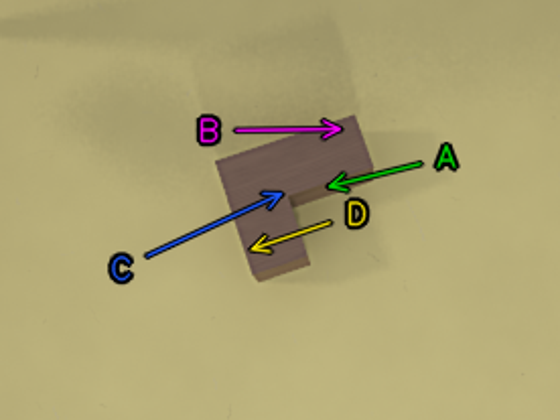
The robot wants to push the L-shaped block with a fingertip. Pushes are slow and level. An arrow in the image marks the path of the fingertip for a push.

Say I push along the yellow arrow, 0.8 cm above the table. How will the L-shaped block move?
It slides, and turns clockwise by about 35° (seen from above).
